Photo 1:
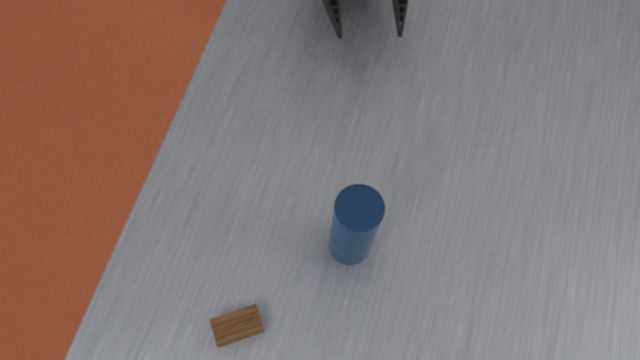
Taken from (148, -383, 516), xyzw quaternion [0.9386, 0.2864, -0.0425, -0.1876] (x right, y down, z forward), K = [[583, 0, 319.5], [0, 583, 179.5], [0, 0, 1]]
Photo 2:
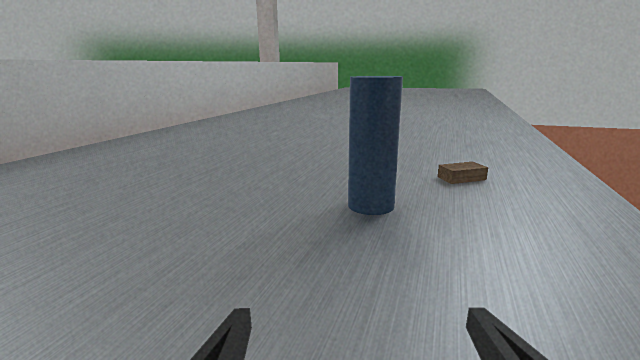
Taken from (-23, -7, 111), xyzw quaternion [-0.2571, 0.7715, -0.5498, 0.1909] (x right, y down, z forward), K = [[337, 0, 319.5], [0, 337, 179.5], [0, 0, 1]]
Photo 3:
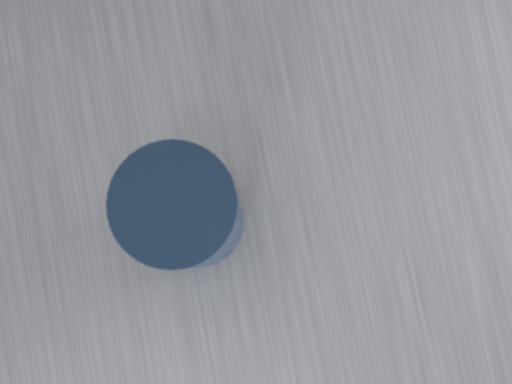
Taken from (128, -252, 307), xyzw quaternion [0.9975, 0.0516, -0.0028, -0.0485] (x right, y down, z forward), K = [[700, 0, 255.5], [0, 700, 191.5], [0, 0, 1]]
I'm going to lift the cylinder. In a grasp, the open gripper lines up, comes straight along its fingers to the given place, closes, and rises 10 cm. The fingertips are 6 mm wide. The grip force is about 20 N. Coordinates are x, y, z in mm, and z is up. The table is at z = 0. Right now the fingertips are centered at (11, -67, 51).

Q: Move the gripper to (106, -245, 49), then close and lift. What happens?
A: It's held firmly, and lifts cleanly.

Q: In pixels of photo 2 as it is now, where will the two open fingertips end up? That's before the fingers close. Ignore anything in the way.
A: (338, 146) and (404, 146)

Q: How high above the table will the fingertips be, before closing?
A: 49 mm

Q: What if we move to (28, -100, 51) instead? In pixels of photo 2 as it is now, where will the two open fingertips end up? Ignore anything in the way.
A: (289, 244) and (443, 243)

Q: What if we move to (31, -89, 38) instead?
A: (262, 291) and (419, 291)

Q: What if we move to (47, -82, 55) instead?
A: (213, 239) and (371, 238)

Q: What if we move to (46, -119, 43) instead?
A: (289, 231) and (414, 230)

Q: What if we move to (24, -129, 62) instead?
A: (345, 196) and (481, 195)
